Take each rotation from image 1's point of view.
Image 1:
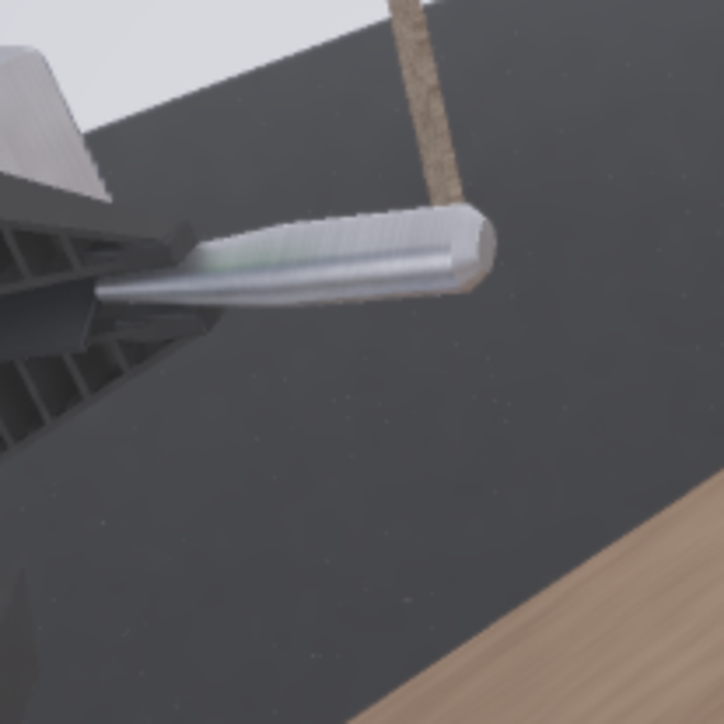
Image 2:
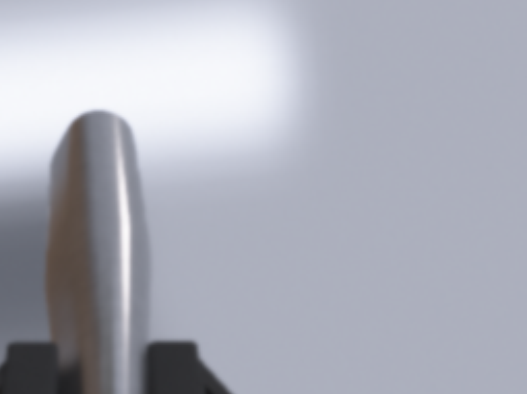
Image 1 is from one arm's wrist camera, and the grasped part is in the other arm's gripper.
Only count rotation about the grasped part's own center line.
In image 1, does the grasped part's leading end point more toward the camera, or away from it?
toward
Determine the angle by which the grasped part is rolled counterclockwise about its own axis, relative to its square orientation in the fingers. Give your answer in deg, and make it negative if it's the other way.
+26.7
